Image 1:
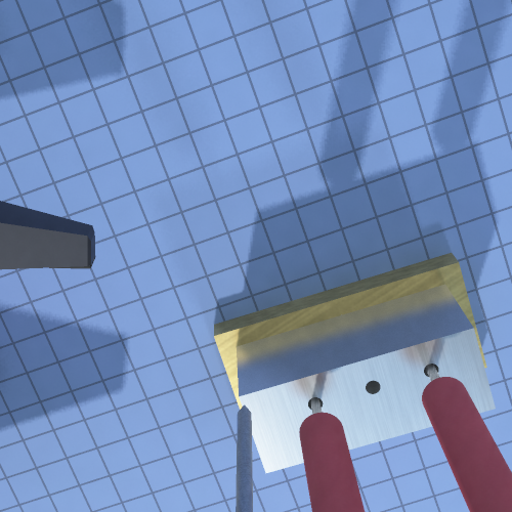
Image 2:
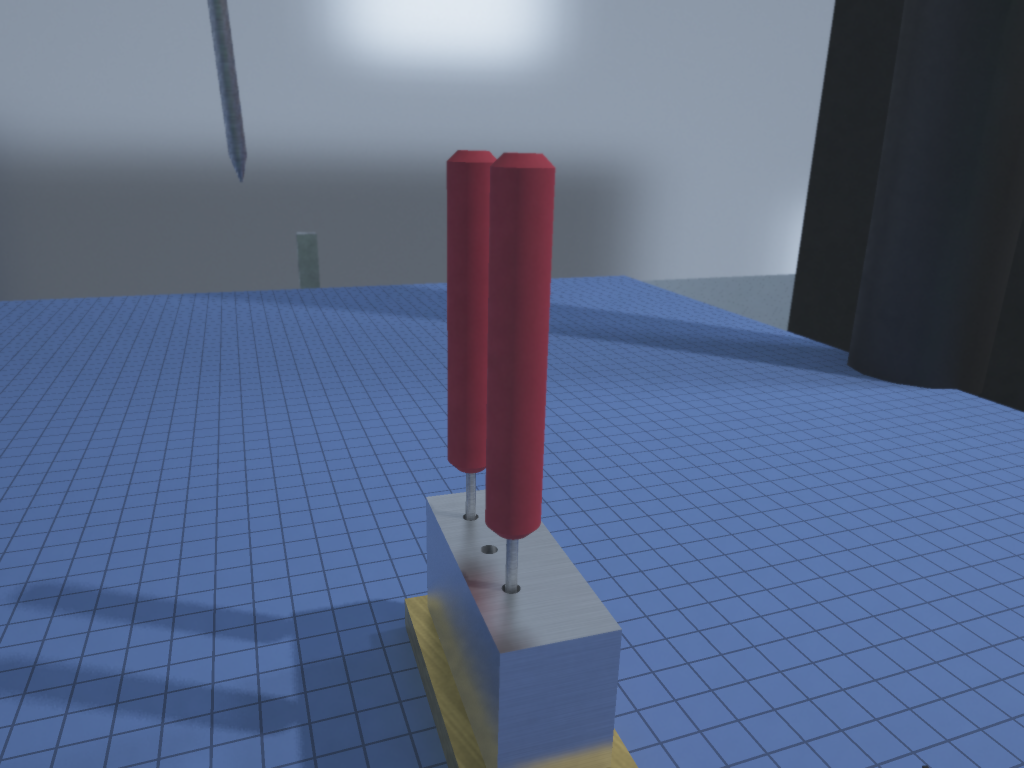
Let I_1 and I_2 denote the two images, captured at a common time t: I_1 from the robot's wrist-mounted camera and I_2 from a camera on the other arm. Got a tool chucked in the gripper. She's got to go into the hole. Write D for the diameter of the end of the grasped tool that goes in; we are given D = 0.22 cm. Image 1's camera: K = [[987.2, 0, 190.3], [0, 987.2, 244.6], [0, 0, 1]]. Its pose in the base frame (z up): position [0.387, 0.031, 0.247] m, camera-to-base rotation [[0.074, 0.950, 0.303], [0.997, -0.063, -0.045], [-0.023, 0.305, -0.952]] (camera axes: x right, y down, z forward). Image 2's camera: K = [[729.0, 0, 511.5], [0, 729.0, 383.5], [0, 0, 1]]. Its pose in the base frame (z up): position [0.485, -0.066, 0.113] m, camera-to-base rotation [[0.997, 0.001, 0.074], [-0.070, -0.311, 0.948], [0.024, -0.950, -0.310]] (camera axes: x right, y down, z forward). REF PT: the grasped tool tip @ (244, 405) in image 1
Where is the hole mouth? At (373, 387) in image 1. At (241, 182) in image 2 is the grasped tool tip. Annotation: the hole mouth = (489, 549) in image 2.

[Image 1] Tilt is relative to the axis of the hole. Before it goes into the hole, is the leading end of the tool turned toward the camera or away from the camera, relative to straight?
away
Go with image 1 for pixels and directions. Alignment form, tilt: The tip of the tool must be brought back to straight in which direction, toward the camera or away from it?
The tip must be brought back 2.5° toward the camera.
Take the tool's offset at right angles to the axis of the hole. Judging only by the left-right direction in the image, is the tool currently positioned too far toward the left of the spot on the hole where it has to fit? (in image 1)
Yes
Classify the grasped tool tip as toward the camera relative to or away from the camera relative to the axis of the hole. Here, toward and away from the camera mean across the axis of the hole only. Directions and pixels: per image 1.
toward
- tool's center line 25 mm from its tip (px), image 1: (244, 487)
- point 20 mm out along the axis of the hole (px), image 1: (387, 428)
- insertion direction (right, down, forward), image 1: [0.02, -0.31, 0.95]
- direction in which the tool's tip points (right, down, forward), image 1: [0.05, -0.27, 0.96]
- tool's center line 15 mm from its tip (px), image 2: (224, 51)
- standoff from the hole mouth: 7.11 cm
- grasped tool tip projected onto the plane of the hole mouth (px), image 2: (283, 654)
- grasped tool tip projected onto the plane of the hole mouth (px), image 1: (235, 259)
